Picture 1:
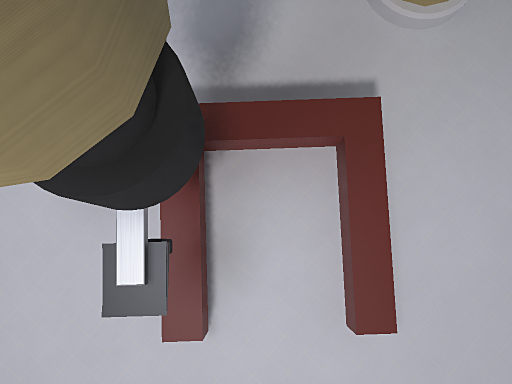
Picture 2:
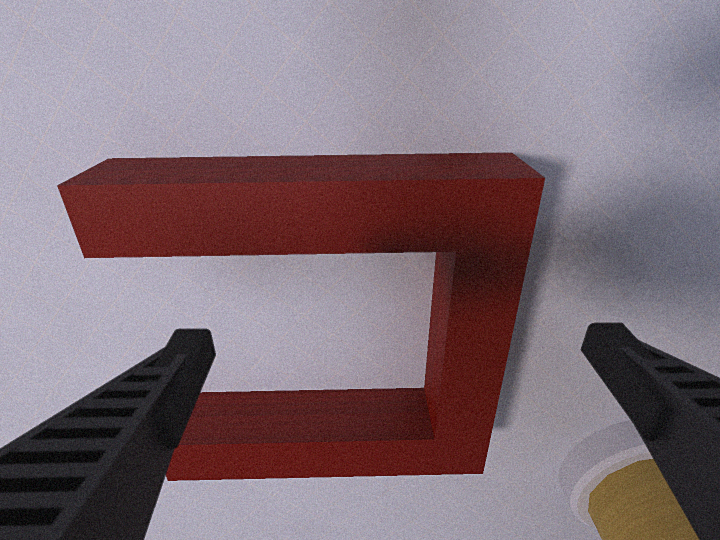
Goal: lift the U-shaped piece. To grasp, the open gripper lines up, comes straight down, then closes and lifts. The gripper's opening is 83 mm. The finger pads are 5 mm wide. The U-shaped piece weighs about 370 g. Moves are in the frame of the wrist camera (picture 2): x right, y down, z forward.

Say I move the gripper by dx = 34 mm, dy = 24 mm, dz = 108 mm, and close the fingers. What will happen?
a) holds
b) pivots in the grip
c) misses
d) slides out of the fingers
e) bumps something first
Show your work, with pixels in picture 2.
Open fingertips: (363, 353) and (535, 350)
Their height above the table: 17 mm
Way in: clear.
The fingers overlap it by 17 mm from their tips.
Width at the pads: 27 mm
Once gripped, the pads press on it head-on.
Weight: about 370 g
Center of mass: (354, 335), 54 mm horizontally from the middle of where it's gripped
The pads can hold that.
Answer: a

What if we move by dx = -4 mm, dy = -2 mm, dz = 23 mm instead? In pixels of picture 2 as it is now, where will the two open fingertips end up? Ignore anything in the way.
(226, 320) and (524, 316)

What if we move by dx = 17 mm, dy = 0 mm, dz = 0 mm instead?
(288, 342) and (657, 336)
